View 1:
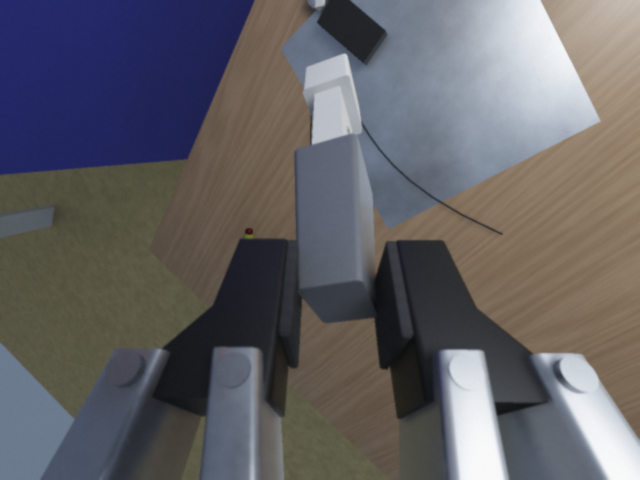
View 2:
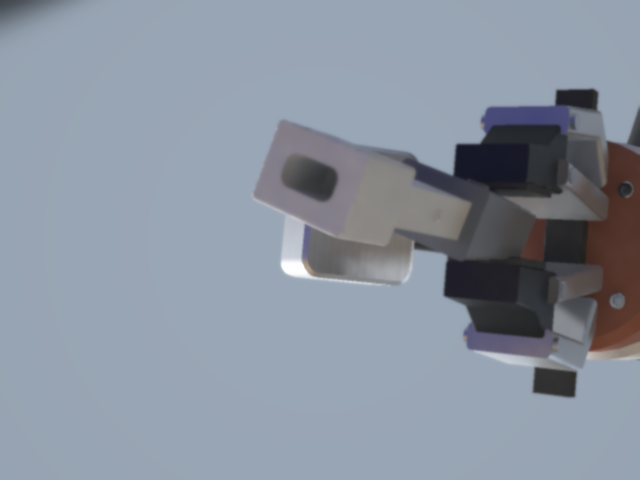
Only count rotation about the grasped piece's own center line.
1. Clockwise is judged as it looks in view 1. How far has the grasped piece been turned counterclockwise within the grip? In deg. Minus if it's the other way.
18.5

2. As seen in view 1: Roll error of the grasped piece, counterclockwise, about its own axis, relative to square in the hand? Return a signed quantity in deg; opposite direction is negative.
18.5
